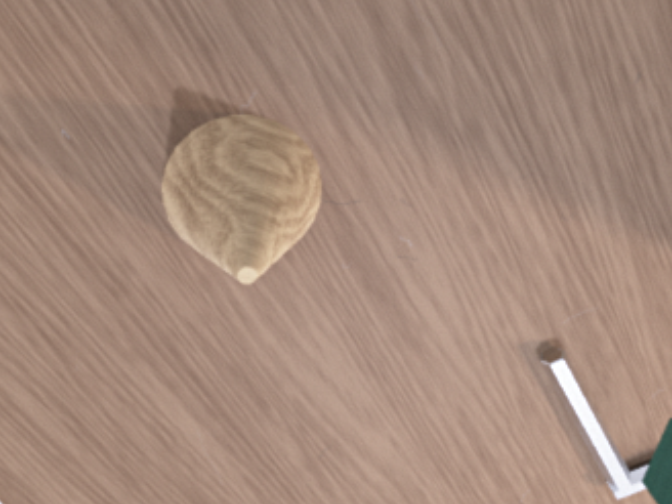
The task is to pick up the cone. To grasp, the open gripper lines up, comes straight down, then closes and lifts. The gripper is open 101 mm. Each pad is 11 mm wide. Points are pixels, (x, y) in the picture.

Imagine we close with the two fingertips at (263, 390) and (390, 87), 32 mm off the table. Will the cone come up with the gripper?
No.
